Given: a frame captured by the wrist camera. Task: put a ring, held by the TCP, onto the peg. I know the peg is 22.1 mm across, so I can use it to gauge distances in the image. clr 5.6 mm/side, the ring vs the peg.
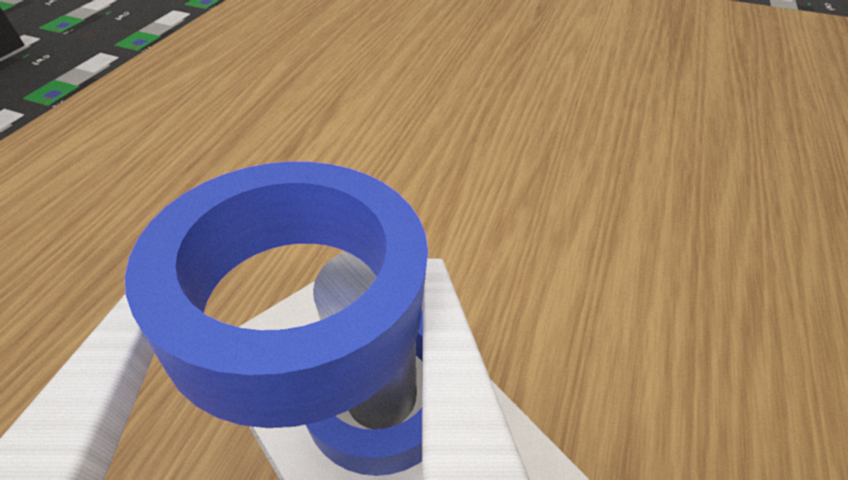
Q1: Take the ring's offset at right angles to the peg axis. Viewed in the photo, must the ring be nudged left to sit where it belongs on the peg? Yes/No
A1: No
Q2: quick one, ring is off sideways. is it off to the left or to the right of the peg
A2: to the left
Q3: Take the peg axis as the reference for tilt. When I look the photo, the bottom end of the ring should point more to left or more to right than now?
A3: right
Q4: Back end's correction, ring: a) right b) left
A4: b
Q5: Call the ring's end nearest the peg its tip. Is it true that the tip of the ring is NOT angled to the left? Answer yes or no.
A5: no
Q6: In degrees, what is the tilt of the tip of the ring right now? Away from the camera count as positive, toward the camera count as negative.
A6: -3°
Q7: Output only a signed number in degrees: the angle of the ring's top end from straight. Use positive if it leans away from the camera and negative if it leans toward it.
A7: 3
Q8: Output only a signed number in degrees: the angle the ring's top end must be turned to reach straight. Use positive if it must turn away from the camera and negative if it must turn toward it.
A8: -3
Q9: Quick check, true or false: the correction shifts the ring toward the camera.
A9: False
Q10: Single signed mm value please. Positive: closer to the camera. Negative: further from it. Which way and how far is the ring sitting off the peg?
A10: 7
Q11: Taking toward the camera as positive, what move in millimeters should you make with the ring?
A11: -7 mm
